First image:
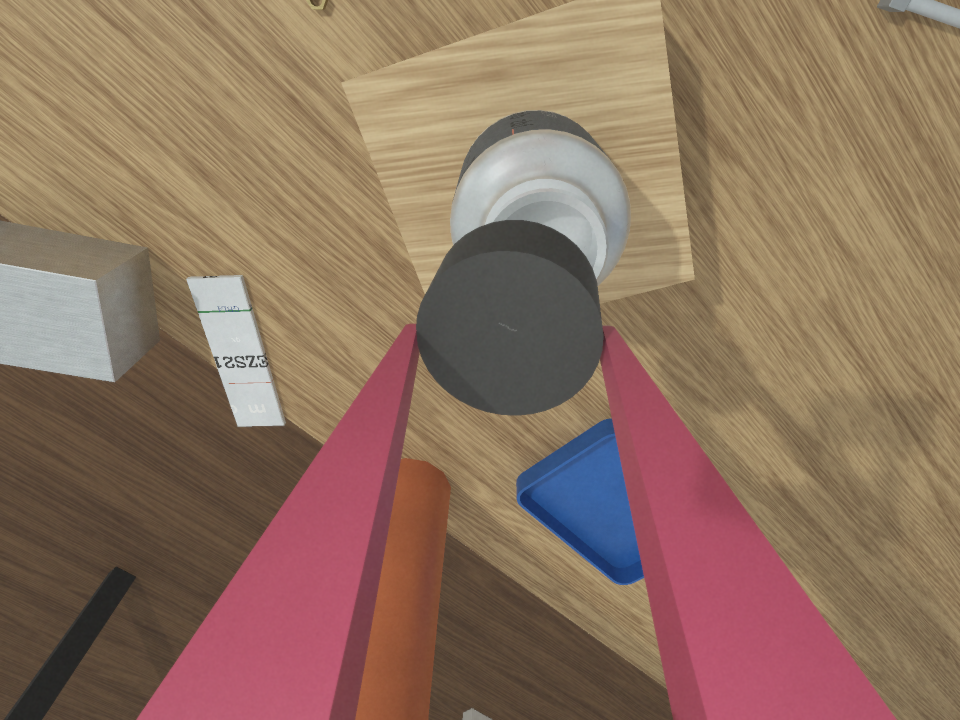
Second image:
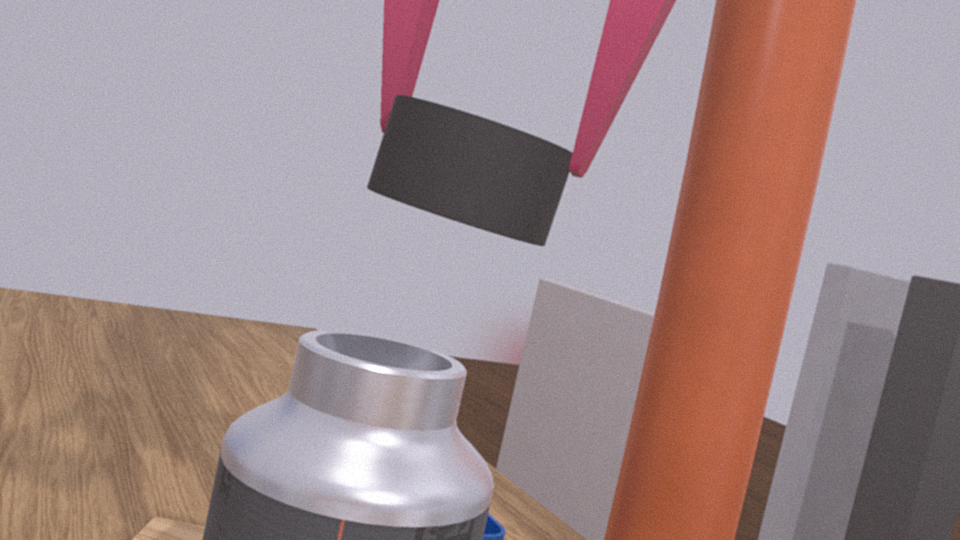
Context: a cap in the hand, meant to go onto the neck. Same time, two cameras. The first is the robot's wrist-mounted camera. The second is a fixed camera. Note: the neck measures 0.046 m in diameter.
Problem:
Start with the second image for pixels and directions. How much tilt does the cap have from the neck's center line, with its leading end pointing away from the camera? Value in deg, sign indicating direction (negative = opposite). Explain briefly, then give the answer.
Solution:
If it were straight, the cap would be seen about 89° from end-on
It's seen about 88° from end-on
Its rear end leans 89 - 88 = 1° closer to the camera, so its leading end points farther from the camera
Answer: 1
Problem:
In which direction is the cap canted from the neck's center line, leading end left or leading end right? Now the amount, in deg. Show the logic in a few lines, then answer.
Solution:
Leading end at (456, 217)
20 mm back along its center line: (479, 144)
If it were straight, that would be at (472, 142)
The difference has a component of 7.4 px right
At about 3.81 px/mm, that's 7.4 / 3.81 = 1.9 mm
Its rear end leans asin(1.9 / 20) = 5° that way, so its leading end points left
Answer: 5° left
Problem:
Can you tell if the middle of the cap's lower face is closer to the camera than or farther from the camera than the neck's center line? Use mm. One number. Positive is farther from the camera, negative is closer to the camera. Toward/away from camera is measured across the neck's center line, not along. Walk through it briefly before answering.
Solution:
The second image: leading end at (456, 217), neck at (384, 351)
The first image: leading end at (515, 299), neck at (545, 252)
Let g be the gap along the axis, d the offset away from the second image's camera, and s the offset to the right in the second image
s ≈ 11.1 mm
In the second image it looks 38.3 mm out along the axis: 0.98 g + 0.18 d = 38.3
In the first image it looks 11.8 mm out along the axis: 0.36 g + 0.93 d + 0.09 s = 11.8
Solving: g = 39.8 mm, d = -3.8 mm
Answer: -3.8
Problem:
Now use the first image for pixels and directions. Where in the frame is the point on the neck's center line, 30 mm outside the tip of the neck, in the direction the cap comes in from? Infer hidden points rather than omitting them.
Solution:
(551, 286)
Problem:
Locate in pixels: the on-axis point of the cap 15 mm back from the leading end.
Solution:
(511, 322)
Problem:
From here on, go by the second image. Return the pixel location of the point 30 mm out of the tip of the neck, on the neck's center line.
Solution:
(407, 243)
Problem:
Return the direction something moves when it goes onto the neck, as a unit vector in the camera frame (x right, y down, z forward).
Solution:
[-0.22, 0.97, 0.07]
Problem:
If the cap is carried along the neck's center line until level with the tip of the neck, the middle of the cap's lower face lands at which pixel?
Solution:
(424, 362)
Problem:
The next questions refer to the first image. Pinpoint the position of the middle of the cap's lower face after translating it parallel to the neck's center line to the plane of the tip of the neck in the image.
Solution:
(512, 252)
